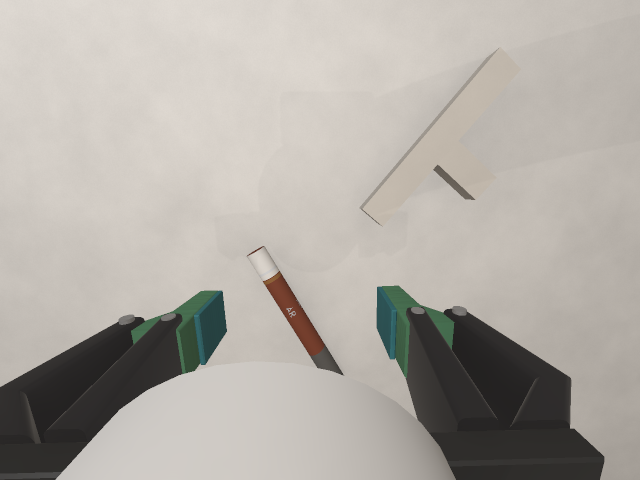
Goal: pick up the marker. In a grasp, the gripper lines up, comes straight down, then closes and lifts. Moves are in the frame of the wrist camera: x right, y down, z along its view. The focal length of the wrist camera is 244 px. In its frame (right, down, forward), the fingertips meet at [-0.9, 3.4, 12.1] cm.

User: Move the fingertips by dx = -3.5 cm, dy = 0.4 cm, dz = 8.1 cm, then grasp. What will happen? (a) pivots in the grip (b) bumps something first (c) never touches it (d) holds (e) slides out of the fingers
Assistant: d
